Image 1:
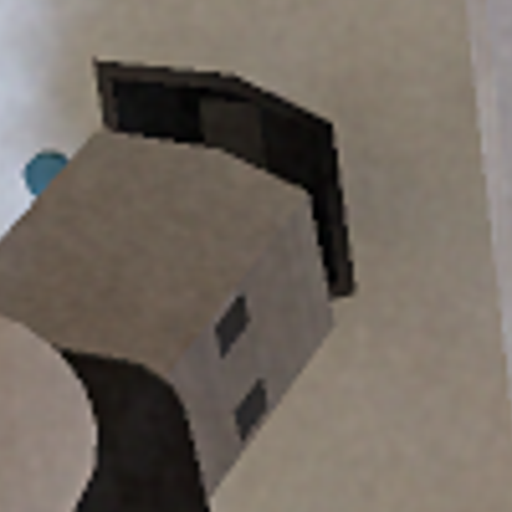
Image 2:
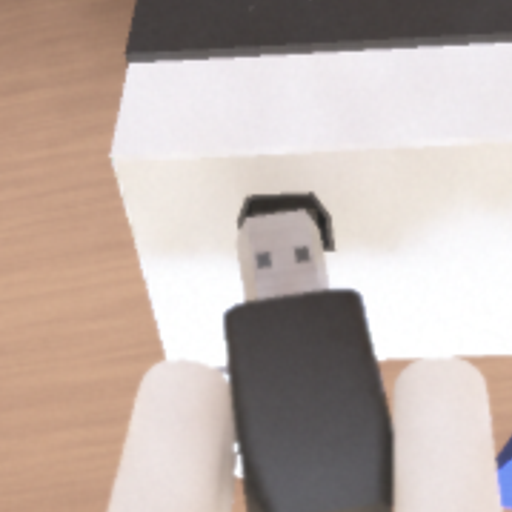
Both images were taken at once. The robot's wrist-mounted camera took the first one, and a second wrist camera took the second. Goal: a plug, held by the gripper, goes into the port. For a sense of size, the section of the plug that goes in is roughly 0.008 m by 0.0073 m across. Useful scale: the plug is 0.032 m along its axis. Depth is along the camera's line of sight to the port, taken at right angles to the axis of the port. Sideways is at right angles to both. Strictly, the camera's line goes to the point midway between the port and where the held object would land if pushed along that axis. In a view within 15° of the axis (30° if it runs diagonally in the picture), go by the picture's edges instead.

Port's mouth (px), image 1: [228, 195]
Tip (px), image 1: [224, 238]
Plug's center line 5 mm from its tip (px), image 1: [148, 334]
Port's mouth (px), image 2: [284, 224]
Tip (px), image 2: [277, 237]
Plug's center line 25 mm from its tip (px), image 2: [316, 461]
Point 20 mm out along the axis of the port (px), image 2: [274, 392]
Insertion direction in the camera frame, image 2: [0.00, -0.68, 0.73]
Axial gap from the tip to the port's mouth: 3.4 mm
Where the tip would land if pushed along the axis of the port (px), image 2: [279, 212]
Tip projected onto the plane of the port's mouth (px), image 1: [274, 191]

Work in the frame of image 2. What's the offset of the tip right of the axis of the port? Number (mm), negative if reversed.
-0.6

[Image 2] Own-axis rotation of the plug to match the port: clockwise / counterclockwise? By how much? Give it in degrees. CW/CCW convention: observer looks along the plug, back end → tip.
Counterclockwise, 3°

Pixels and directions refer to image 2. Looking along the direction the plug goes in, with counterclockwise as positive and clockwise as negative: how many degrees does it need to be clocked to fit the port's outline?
3°

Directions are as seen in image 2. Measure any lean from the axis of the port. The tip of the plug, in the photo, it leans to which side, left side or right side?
left

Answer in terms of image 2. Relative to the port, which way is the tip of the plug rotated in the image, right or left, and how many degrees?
Left, 10 degrees

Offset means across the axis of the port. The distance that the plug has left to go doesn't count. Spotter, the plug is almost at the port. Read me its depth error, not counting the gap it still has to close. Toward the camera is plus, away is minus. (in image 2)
+1.7 mm
